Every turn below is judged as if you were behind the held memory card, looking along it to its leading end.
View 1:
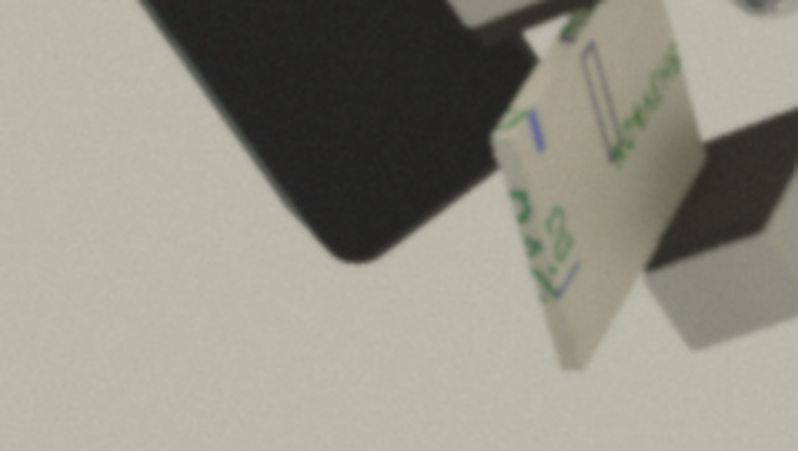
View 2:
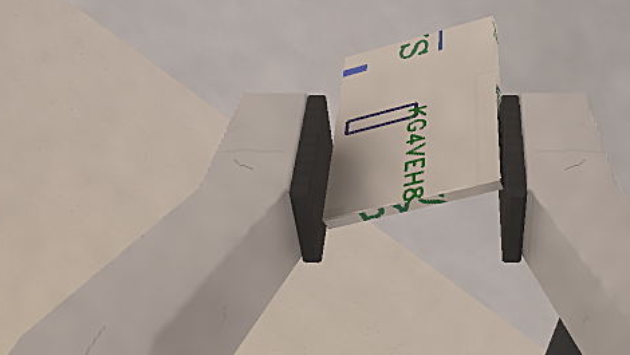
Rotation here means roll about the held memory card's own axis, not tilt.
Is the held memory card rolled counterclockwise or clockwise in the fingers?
counterclockwise
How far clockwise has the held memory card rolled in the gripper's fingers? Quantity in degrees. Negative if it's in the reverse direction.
-20
